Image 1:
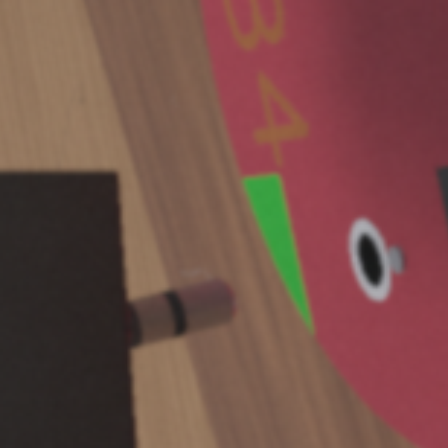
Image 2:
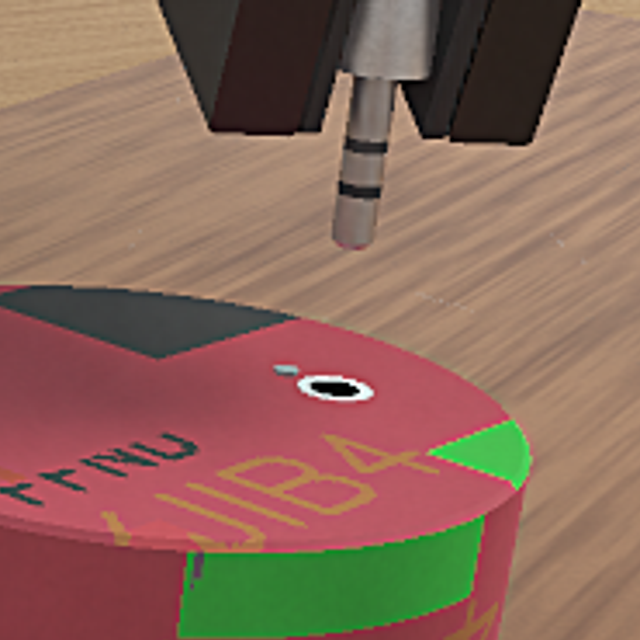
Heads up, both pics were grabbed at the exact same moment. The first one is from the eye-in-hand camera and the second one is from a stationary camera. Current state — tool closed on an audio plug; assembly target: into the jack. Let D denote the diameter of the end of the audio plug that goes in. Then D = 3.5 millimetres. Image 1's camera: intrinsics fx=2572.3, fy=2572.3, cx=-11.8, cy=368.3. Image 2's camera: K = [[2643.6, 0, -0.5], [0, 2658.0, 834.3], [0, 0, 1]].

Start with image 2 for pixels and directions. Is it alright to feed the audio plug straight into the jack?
Yes. It's lined up and straight, so guide it straight in.
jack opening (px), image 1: [370, 259]
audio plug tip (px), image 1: [229, 299]
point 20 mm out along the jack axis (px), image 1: [123, 323]
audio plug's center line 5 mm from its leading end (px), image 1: [166, 315]
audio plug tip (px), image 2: [351, 245]
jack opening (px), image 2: [334, 388]
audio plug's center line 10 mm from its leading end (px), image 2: [369, 119]
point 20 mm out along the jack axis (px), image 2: [370, 144]
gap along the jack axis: 12 mm
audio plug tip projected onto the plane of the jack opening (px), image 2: [330, 387]
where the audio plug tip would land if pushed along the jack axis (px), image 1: [373, 261]
